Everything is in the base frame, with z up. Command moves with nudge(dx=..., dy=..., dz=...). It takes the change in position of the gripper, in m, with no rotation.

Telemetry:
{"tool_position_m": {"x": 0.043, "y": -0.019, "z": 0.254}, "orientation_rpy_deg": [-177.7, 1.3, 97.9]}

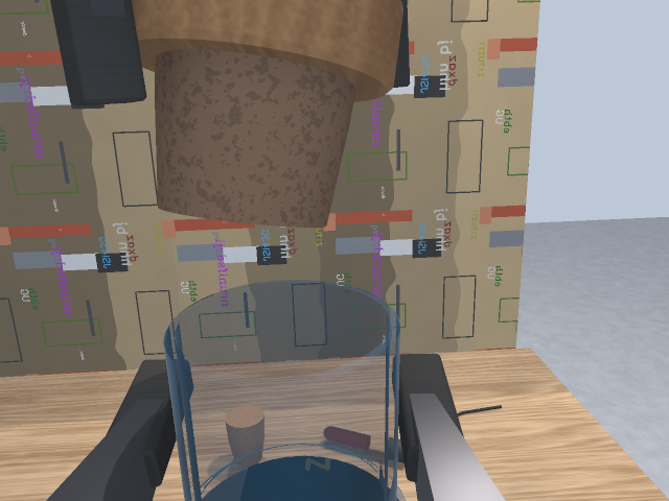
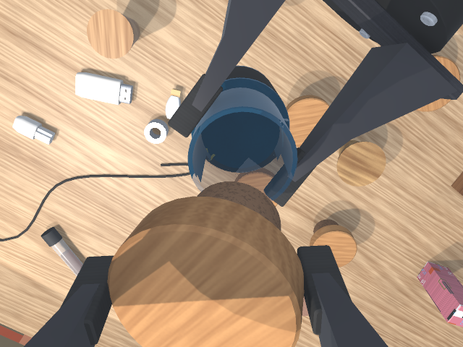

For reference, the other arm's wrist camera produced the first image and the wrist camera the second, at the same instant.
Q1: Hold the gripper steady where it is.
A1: nudge(dx=0.000, dy=0.000, dz=0.000)
